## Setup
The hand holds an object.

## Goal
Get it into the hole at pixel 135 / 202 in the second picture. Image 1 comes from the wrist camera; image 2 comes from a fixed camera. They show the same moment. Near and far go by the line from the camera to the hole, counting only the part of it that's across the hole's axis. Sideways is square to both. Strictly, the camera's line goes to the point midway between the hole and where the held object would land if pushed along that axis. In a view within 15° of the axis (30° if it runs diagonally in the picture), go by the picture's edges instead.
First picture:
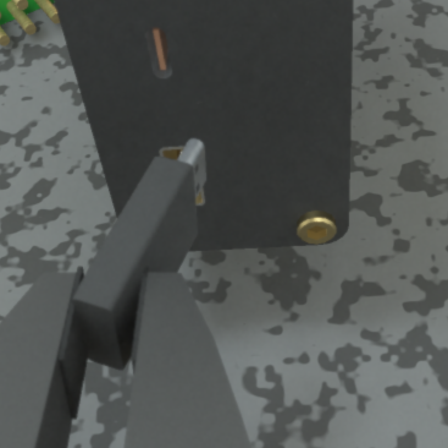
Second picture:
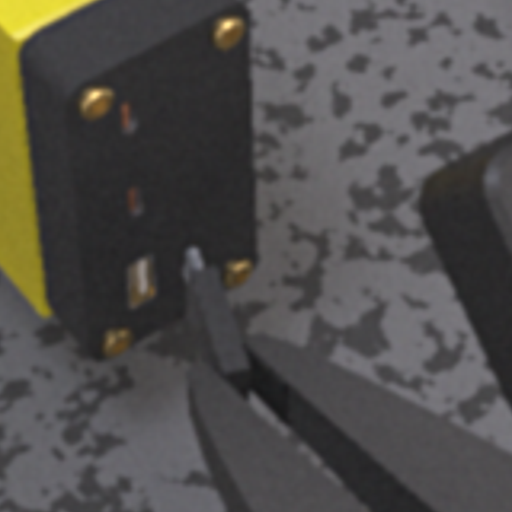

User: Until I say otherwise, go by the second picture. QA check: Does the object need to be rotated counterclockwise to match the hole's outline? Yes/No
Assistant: Yes
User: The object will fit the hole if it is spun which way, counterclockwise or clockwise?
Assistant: counterclockwise
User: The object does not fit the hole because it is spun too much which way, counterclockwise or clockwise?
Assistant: clockwise
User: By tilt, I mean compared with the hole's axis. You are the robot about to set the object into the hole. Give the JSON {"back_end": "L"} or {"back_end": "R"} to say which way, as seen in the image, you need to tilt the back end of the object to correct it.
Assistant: {"back_end": "R"}
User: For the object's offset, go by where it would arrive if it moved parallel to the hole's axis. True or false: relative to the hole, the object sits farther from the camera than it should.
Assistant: True
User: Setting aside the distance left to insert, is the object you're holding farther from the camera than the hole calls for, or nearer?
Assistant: Farther
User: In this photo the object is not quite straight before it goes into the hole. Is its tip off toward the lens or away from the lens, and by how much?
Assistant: Away from the lens, 9°
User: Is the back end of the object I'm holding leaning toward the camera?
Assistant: Yes.
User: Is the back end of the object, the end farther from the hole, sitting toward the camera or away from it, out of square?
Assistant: Toward the camera
